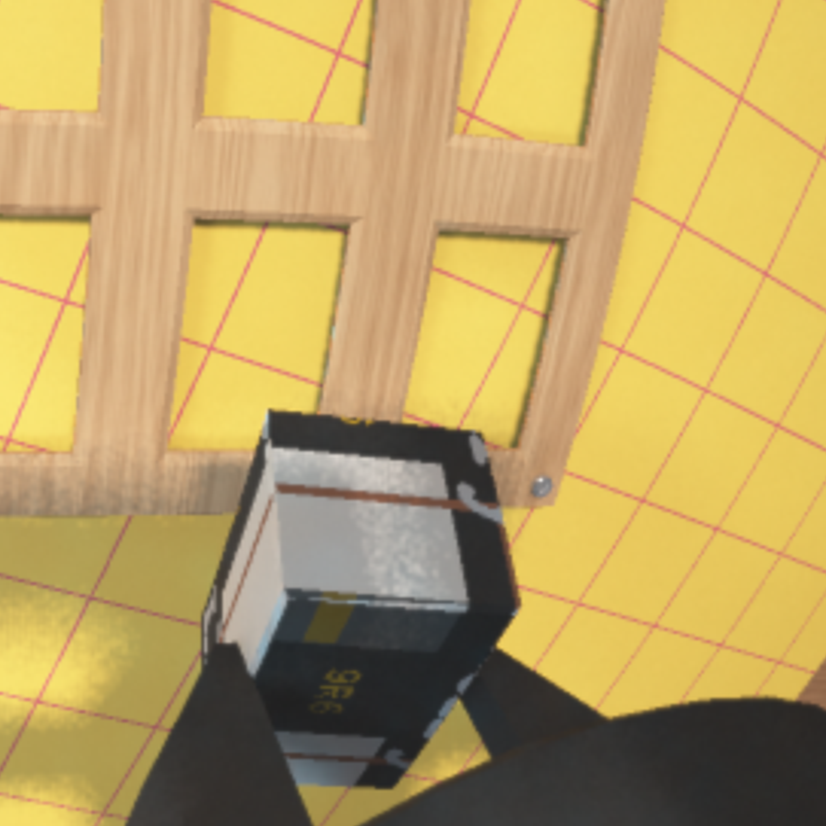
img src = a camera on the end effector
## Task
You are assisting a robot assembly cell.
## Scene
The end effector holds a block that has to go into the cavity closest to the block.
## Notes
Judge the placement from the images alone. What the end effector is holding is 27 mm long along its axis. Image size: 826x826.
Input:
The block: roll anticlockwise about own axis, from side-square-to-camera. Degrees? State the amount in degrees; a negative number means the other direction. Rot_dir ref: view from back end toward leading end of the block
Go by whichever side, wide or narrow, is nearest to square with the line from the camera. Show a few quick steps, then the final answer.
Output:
Across its leading end, its midline runs from (237, 519) to (421, 536)
Square to the camera, that would run from (236, 540) to (426, 515)
So it's rolled about 20° clockwise
Answer: -20
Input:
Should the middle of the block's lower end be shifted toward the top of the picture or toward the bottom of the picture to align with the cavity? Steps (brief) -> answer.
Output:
Leading end at (331, 528), cavity at (259, 344)
Gap along the axis ≈ 55.0 mm
Pushed straight in, it lands at (224, 354)
Its miss has a component of 10.4 px toward the bottom of the picture
Scale that way ≈ 5.41 px/mm
Offset = 10.4 / 5.41 = 1.9 mm
Answer: Up
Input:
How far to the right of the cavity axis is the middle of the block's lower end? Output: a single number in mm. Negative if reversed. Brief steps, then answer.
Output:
Leading end at (331, 528), cavity at (259, 344)
Gap along the axis ≈ 55.0 mm
Pushed straight in, it lands at (224, 354)
Its miss has a component of 33.5 px to the left
Scale that way ≈ 5.49 px/mm
Offset = 33.5 / 5.49 = 6.1 mm
Answer: -6.1
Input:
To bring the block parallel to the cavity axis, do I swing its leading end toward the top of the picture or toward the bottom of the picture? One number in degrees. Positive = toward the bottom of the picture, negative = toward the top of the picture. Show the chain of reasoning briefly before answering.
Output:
Leading end at (331, 528)
20 mm back along its center line: (344, 657)
If it were straight, that would be at (384, 620)
The difference has a component of 45.0 px toward the bottom of the picture
At about 6.91 px/mm, that's 45.0 / 6.91 = 6.5 mm
Its back end leans asin(6.5 / 20) = 19° that way, so its leading end points toward the top of the picture
Answer: 19
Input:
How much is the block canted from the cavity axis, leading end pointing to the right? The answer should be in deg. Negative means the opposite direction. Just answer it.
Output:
9
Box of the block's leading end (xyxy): [207, 409, 473, 623]
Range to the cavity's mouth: 20.4 cm
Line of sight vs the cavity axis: 30°
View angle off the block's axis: 52°
